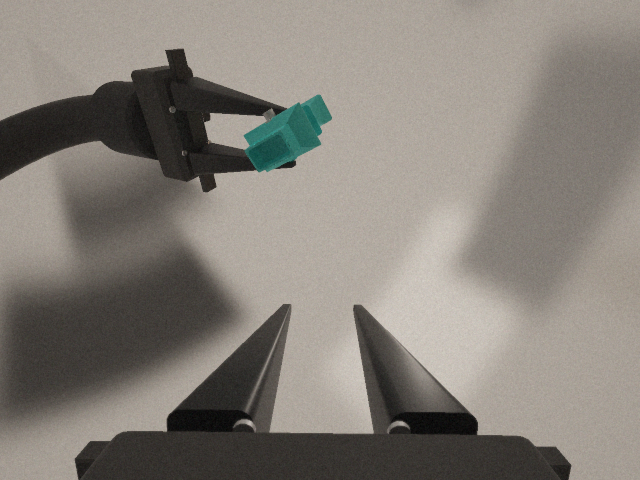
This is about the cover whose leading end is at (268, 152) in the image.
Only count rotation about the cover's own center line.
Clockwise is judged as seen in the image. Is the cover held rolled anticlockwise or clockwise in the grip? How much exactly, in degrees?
Anticlockwise, 28°

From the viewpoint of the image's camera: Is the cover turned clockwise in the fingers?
No

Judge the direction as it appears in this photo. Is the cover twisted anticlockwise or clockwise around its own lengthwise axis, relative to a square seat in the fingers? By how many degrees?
Anticlockwise, 28°
